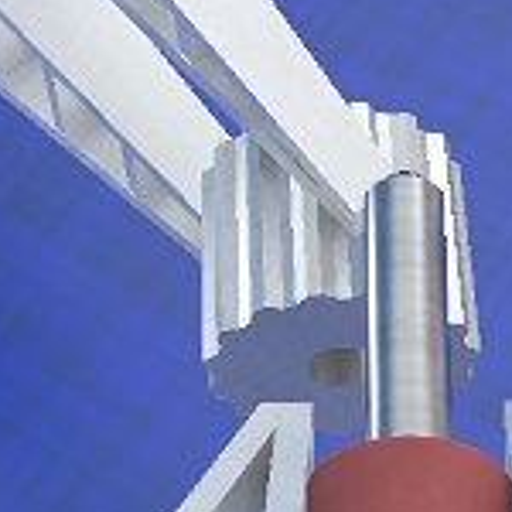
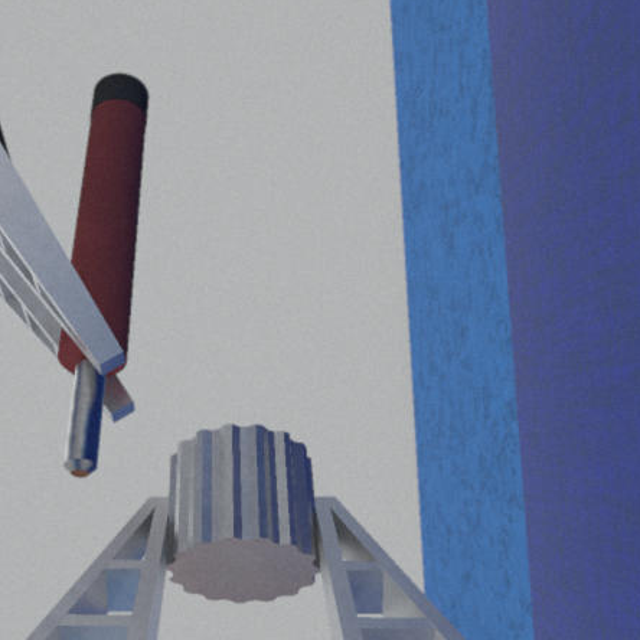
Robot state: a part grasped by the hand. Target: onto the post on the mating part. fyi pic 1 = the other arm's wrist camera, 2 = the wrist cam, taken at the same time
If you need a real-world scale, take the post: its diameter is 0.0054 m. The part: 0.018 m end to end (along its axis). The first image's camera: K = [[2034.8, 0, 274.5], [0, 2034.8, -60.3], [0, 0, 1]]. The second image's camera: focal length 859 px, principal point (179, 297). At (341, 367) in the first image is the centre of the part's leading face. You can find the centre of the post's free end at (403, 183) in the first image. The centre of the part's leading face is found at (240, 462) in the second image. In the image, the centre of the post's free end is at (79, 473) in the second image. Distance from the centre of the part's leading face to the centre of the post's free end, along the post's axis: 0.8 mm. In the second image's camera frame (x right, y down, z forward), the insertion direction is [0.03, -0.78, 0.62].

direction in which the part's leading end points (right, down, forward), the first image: [0.03, 0.74, -0.67]
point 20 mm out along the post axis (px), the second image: (65, 598)
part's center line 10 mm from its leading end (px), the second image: (241, 522)
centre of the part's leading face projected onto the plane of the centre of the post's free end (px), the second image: (240, 457)
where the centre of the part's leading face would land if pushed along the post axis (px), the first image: (341, 376)
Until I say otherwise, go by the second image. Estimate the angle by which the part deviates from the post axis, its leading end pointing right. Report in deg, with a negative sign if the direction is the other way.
0
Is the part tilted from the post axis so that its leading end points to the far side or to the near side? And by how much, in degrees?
3 deg to the far side
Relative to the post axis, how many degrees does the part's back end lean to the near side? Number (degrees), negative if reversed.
+3
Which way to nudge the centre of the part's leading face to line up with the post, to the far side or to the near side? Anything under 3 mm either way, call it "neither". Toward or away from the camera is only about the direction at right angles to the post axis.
far side
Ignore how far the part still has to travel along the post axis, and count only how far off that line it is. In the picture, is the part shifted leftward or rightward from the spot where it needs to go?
It's shifted rightward.
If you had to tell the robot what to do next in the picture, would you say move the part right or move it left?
I'd say move it left.
